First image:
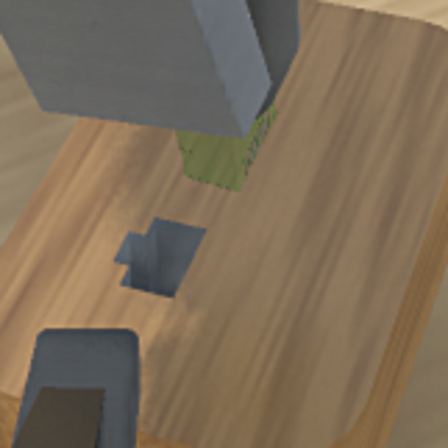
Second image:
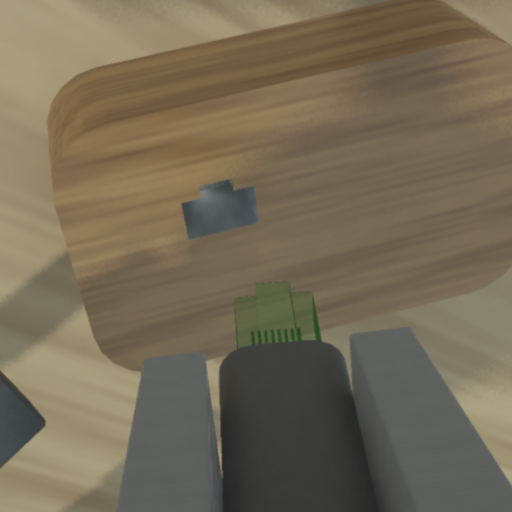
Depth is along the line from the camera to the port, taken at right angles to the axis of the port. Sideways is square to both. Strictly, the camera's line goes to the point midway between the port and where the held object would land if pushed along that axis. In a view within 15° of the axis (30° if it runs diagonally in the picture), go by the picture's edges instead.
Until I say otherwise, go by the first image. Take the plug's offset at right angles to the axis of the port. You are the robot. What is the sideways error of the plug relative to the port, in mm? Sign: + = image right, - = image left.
+8.6 mm
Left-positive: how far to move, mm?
8.6 mm
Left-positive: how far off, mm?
-8.6 mm
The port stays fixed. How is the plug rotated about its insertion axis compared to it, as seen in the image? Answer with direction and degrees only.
clockwise 4 degrees
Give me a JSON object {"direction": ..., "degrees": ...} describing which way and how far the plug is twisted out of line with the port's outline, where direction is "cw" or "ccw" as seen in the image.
{"direction": "cw", "degrees": 4}
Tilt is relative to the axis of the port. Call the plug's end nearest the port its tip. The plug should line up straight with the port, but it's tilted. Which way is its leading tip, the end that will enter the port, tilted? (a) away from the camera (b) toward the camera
a
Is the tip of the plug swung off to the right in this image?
Yes.
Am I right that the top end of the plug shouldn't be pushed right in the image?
No
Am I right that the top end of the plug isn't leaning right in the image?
Yes
